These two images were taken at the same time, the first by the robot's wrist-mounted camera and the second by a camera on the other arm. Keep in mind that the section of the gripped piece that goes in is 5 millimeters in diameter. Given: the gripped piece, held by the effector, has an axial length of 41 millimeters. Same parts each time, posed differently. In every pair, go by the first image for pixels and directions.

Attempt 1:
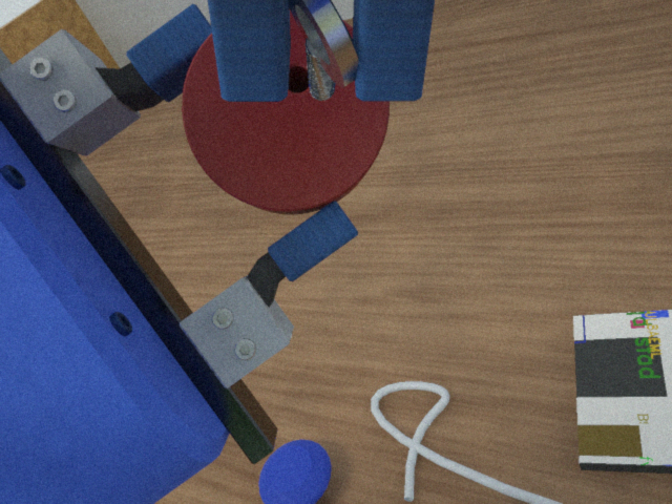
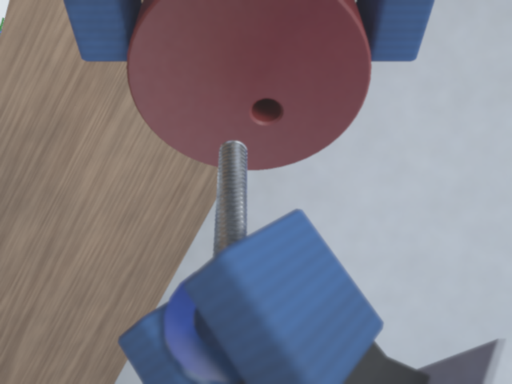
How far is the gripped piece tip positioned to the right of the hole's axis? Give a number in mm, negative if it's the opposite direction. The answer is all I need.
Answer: 5.1
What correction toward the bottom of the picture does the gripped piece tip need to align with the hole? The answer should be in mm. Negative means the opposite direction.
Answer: -3.7

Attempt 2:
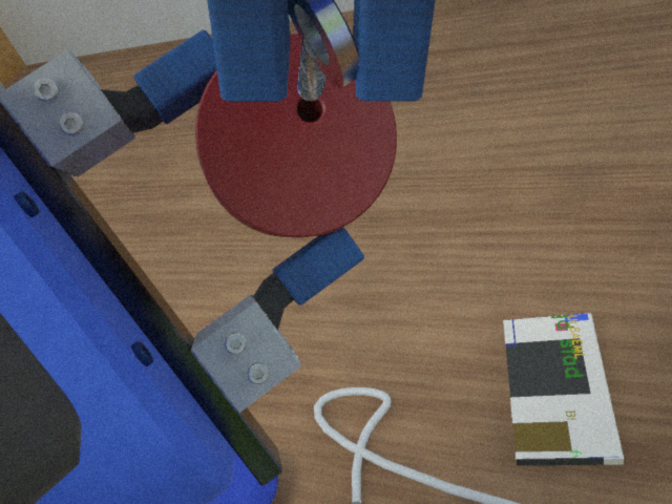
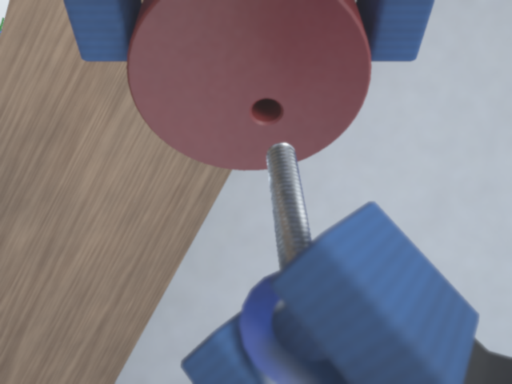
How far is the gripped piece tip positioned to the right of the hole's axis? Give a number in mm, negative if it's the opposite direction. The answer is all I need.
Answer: -1.4
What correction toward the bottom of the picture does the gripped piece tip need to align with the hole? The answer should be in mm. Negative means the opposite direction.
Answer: 1.6

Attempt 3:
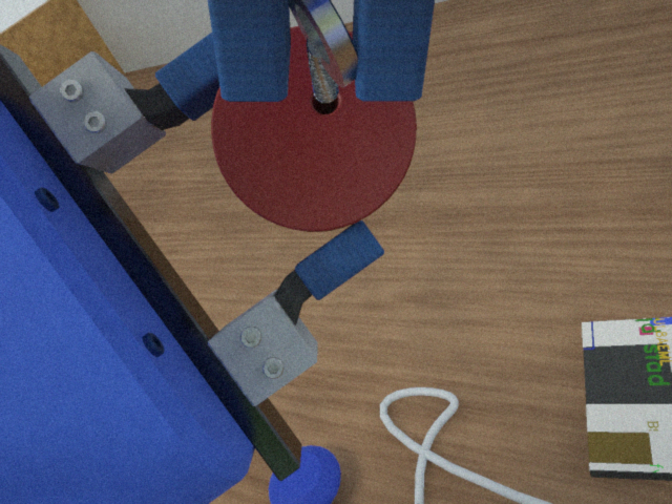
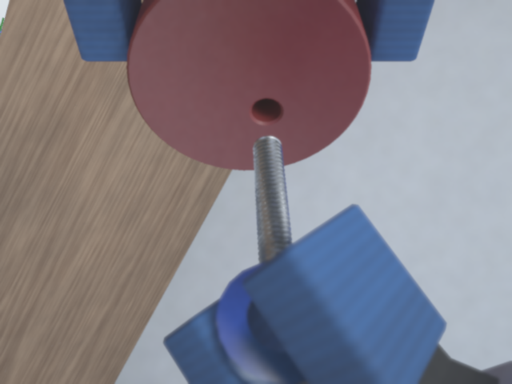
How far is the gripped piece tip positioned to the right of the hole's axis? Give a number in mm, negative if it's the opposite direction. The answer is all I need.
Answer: 0.1
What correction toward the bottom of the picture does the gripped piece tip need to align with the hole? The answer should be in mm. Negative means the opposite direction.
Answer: 0.0

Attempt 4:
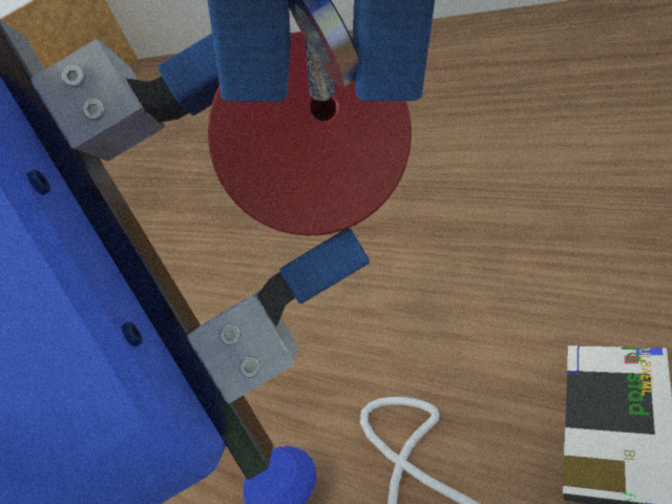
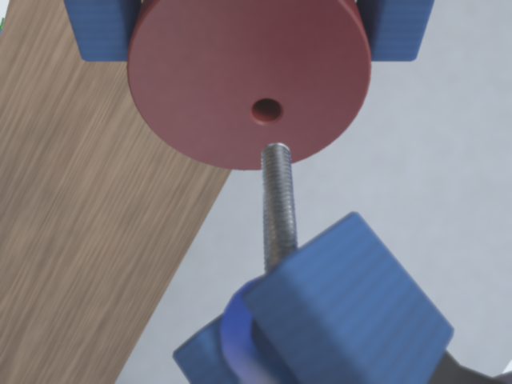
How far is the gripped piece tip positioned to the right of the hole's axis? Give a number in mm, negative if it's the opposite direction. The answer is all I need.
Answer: -0.3
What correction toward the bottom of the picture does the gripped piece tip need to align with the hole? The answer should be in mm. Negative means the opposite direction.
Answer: 1.4
